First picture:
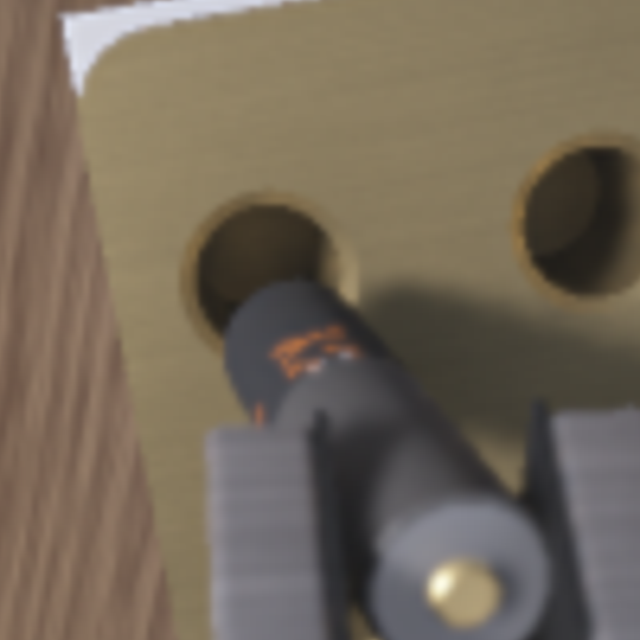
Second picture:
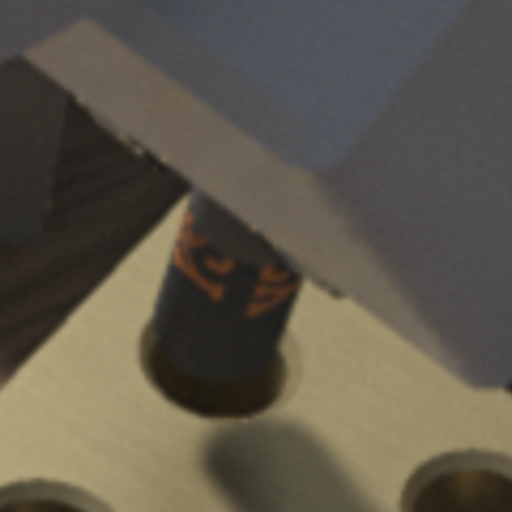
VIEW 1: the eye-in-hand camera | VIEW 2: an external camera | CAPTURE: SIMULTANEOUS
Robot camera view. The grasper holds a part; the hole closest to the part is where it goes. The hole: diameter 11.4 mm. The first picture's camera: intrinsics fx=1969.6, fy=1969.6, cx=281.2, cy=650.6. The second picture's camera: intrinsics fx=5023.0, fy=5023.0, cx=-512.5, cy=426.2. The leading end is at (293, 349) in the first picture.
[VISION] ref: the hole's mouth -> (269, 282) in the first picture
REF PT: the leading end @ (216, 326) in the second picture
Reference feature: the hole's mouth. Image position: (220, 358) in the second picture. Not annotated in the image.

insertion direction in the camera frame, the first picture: [-0.05, -0.31, 0.95]
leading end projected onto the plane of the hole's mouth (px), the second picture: (201, 391)
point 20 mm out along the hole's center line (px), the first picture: (283, 321)
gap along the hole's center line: 8.2 mm
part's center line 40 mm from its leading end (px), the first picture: (441, 559)
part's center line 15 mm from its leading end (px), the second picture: (248, 233)
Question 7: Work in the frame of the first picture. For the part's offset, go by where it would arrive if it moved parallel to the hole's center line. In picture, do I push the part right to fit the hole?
No
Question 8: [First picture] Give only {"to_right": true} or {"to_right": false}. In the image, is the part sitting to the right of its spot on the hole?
{"to_right": true}
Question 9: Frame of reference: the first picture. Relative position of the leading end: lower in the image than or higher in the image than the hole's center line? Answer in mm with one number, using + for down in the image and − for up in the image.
3.8
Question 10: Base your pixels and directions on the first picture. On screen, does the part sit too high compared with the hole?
No
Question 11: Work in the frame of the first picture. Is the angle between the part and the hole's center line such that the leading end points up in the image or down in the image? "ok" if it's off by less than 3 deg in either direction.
up
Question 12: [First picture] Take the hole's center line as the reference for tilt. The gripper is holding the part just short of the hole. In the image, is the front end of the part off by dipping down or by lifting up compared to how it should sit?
up
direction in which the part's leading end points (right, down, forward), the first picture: [-0.19, -0.42, 0.89]
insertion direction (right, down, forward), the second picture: [-0.04, 0.62, 0.78]
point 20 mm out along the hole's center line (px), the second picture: (258, 197)
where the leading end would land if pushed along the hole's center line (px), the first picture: (287, 332)
